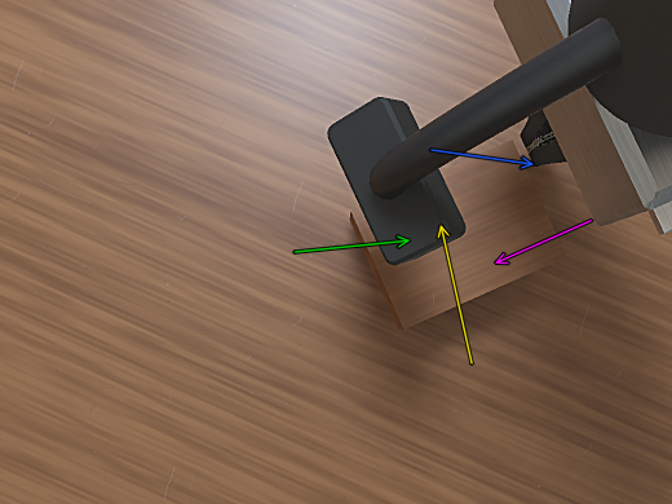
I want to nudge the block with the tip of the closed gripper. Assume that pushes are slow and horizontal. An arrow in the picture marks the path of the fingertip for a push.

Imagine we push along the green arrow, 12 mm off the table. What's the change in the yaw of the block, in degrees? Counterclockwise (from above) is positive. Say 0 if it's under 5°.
0
